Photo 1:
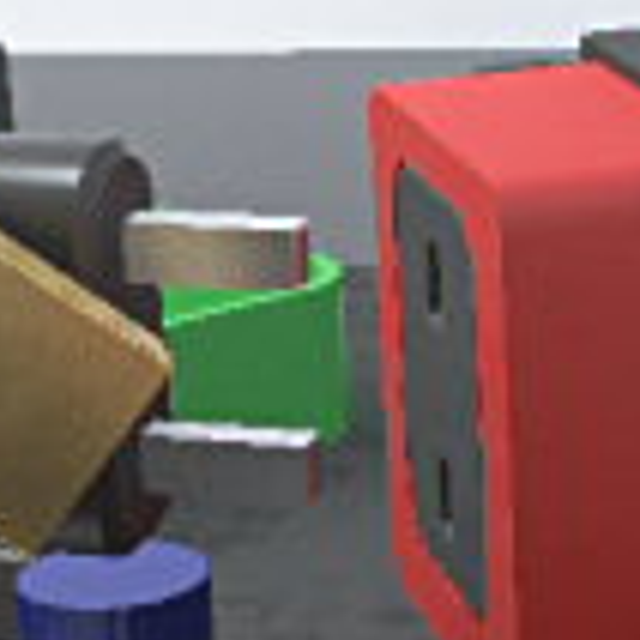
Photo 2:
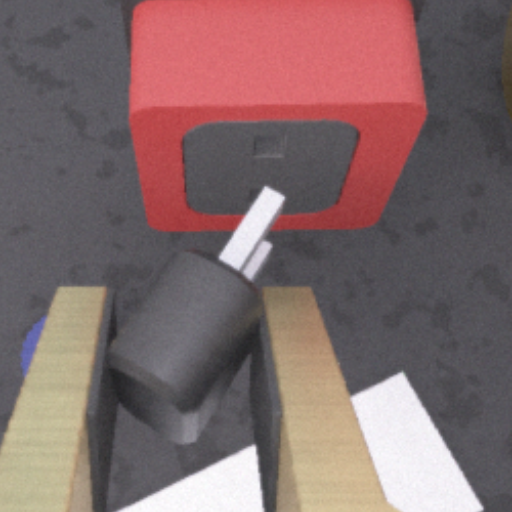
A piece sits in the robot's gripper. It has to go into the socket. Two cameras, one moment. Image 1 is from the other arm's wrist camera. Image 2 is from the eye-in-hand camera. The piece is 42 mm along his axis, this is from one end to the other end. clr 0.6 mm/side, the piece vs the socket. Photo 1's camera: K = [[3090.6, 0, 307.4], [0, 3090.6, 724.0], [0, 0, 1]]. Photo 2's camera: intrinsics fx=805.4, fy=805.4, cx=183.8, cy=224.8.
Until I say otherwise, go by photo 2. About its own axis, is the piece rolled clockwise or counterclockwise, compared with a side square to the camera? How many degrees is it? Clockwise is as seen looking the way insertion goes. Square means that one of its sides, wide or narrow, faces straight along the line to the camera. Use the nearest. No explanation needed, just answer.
8° counterclockwise
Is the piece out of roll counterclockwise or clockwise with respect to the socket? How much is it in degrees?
2° clockwise
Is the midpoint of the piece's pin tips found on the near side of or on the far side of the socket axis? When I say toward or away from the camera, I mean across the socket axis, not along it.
near side
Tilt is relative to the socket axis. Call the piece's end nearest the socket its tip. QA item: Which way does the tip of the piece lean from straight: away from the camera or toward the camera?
The tip leans 4° away from the camera.
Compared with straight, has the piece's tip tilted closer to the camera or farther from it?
Farther from the camera.
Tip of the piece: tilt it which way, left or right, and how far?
32° to the left
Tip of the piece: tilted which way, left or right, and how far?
32° to the right
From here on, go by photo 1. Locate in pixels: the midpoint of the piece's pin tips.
(310,364)
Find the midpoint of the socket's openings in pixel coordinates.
(438,390)
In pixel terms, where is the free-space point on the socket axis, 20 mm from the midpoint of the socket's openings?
(241,414)
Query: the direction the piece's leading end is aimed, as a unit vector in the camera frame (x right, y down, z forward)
[0.94, 0.10, -0.34]
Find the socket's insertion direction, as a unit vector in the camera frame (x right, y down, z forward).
[0.98, -0.14, 0.16]
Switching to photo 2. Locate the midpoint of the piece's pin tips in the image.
(268,222)
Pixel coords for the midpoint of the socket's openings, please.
(266,173)
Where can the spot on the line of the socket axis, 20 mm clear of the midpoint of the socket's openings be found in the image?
(270,265)
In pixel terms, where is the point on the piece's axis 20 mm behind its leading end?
(215,306)
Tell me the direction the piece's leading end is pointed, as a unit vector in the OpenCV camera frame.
[0.53, -0.77, 0.34]
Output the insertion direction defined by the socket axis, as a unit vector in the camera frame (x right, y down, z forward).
[0.00, -0.92, 0.40]
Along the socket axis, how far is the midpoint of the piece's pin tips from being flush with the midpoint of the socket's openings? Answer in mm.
12.7 mm
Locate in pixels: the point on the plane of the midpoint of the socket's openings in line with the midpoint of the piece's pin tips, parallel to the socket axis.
(266,164)
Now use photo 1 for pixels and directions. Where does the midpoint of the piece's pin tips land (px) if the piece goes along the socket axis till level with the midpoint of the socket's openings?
(435,349)
